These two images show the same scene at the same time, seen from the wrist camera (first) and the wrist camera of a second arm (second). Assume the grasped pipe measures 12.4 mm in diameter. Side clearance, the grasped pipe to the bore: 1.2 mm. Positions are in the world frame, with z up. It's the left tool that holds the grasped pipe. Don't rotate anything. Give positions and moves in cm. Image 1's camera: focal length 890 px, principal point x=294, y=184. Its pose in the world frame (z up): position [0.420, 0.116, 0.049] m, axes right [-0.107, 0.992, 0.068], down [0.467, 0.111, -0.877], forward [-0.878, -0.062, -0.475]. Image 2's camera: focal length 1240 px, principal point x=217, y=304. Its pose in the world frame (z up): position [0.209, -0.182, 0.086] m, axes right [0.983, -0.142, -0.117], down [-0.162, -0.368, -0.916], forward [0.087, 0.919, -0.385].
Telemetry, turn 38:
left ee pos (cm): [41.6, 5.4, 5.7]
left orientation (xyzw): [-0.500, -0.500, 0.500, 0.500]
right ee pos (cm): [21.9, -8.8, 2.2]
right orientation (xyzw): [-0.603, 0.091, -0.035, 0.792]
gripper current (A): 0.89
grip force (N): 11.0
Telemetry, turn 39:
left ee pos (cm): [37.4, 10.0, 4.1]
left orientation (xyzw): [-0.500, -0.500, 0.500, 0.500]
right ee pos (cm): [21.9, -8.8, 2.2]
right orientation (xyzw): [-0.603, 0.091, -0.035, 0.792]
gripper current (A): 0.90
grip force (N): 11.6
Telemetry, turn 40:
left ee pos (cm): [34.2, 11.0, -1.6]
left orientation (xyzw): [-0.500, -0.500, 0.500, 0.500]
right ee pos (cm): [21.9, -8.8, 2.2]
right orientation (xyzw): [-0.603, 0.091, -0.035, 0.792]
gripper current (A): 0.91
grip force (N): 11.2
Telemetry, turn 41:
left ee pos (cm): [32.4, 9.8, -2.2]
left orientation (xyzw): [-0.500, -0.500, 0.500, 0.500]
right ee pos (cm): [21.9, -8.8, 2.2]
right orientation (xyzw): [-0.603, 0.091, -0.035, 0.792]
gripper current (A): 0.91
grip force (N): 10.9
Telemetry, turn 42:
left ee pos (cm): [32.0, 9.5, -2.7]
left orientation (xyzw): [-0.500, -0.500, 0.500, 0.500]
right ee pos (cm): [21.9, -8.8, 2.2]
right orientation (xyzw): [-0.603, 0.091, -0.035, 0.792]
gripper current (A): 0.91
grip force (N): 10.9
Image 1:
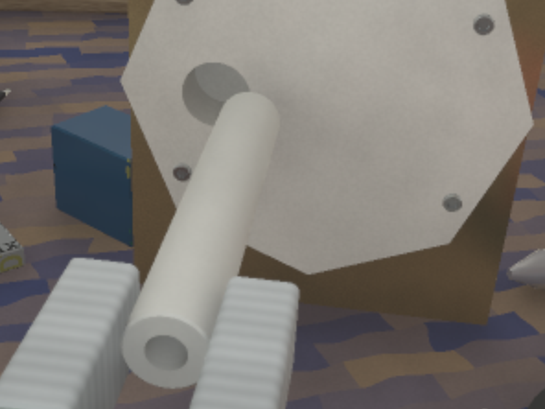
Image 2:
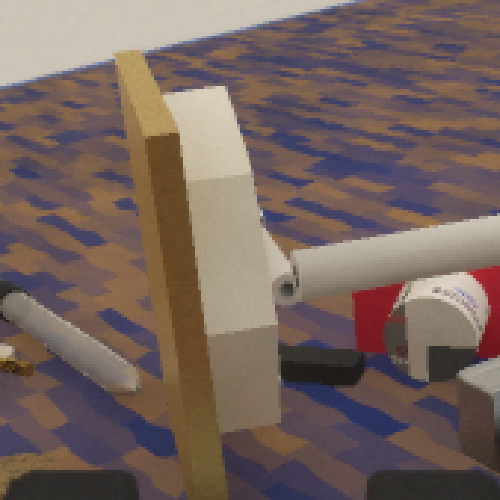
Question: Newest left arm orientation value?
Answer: [-0.500, -0.500, 0.500, 0.500]

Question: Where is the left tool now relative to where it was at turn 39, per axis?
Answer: [-5.4, -0.5, -6.8]

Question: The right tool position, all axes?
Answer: [21.9, -8.8, 2.2]

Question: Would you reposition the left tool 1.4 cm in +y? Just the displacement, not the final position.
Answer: [0.0, 1.4, 0.0]
